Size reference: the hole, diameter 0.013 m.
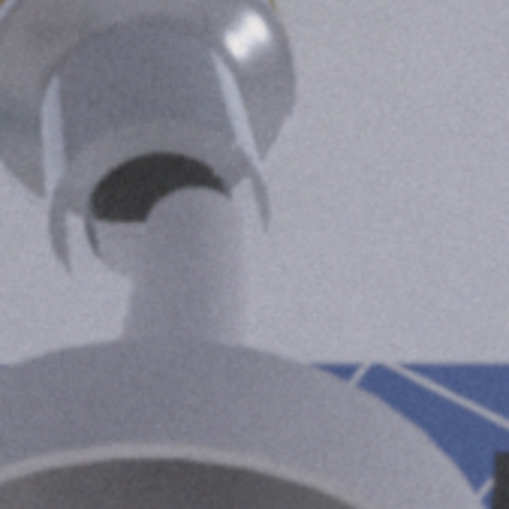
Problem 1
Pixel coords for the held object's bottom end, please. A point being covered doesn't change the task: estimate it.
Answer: (196, 233)

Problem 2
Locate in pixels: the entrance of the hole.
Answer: (159, 218)

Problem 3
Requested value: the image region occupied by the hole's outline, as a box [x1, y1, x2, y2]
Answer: [84, 152, 234, 282]

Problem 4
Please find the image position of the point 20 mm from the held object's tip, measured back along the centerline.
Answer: (187, 357)

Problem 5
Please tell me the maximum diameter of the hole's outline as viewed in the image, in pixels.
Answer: 151

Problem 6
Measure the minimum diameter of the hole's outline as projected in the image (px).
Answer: 130

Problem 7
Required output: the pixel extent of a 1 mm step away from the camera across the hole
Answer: 10.1

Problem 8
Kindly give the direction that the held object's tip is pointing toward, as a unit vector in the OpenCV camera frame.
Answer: [0.00, -0.41, 0.91]

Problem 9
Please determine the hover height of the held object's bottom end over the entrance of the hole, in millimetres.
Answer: 3

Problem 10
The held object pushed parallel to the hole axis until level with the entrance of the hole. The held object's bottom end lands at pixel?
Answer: (192, 216)

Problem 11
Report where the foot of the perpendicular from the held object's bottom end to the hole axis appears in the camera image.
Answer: (162, 236)

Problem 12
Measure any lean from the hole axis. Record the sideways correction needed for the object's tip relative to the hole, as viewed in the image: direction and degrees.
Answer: Left, 7°

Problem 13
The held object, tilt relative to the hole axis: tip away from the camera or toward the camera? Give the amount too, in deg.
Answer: 4° away

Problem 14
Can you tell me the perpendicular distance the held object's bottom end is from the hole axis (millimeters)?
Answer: 3
